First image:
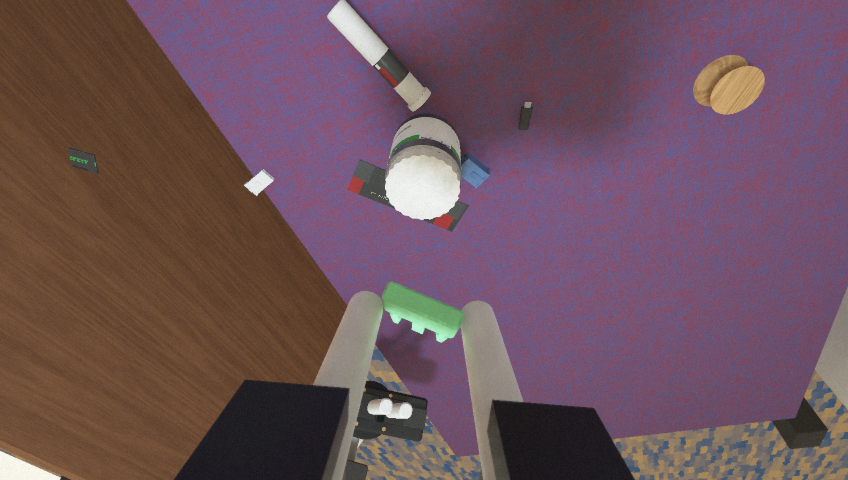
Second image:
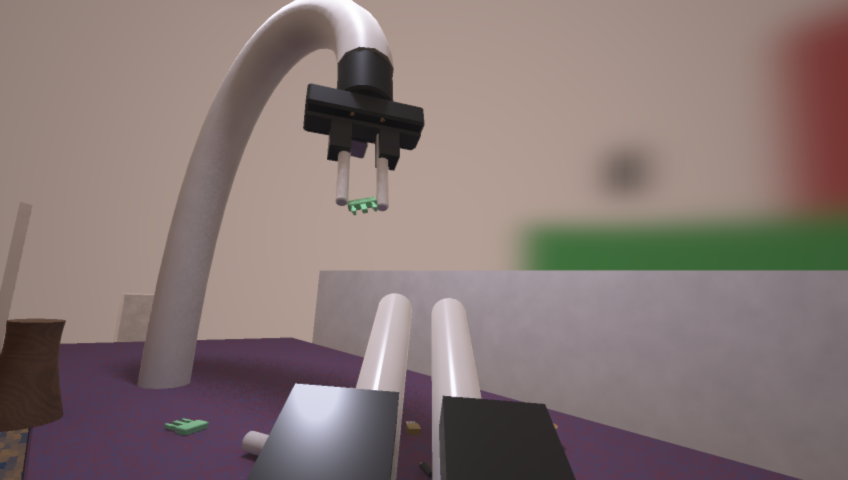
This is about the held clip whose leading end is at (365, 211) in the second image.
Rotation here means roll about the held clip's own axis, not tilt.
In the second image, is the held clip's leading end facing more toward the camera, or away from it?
Toward

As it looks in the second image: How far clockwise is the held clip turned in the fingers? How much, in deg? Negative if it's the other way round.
-18
